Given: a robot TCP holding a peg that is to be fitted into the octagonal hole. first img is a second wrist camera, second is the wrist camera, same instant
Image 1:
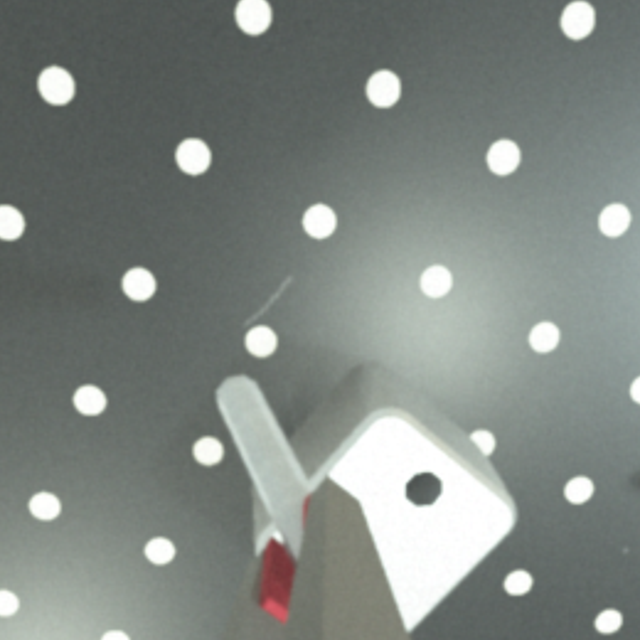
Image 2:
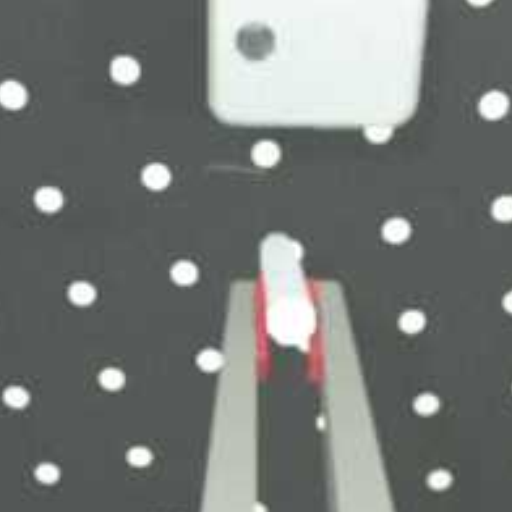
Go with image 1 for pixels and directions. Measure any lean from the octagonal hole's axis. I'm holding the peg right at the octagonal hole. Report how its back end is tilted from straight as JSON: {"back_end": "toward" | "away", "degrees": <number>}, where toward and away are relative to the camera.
{"back_end": "away", "degrees": 15}
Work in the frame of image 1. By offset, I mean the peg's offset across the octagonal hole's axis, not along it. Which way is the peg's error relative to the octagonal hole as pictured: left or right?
Left
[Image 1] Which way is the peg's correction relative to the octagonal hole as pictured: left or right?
Right
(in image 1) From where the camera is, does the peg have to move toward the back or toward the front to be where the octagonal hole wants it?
back
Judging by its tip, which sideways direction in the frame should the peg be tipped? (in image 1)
Right
